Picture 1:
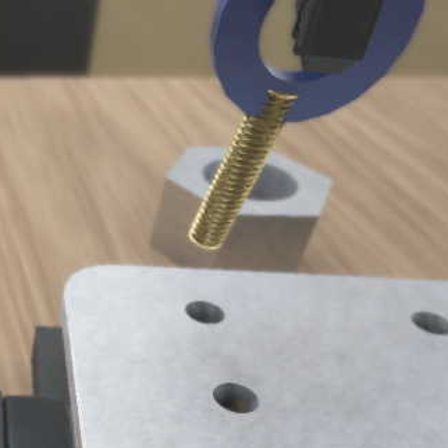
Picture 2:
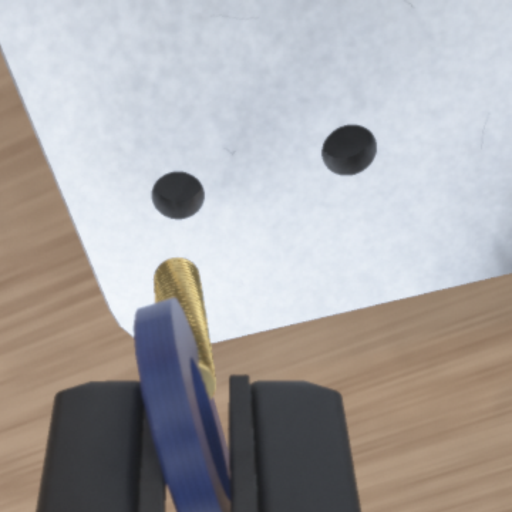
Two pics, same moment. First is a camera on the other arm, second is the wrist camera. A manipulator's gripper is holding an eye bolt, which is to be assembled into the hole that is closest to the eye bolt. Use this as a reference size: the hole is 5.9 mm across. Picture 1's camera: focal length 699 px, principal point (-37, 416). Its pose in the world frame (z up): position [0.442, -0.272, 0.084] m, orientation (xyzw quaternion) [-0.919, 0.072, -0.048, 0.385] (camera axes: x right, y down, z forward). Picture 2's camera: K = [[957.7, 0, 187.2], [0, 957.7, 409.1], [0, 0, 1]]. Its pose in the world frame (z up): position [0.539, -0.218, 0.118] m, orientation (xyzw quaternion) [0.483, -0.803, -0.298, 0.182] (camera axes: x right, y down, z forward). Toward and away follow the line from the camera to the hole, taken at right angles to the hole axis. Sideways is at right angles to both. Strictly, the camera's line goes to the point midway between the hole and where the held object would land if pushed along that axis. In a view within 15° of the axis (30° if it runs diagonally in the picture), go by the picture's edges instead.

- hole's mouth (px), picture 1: (204, 312)
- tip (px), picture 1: (205, 239)
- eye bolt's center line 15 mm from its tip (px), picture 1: (254, 138)
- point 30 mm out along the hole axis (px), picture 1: (273, 109)
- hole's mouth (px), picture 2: (178, 195)
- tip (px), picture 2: (176, 278)
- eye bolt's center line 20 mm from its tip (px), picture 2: (186, 377)
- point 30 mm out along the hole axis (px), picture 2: (176, 364)
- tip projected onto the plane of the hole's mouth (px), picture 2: (177, 220)
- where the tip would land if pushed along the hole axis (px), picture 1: (183, 307)

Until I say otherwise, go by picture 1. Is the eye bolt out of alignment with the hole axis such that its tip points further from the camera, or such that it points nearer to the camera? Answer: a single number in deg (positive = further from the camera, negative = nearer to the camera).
2

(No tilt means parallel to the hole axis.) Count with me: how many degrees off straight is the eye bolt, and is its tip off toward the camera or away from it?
2 degrees, away from the camera.

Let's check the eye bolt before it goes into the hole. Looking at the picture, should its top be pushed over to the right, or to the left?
Left

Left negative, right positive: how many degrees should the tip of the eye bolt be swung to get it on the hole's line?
8°

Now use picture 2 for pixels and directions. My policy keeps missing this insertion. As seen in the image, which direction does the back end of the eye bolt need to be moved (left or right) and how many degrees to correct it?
Left, 3 degrees

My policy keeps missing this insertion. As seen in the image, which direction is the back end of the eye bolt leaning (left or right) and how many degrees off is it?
Right, 3 degrees
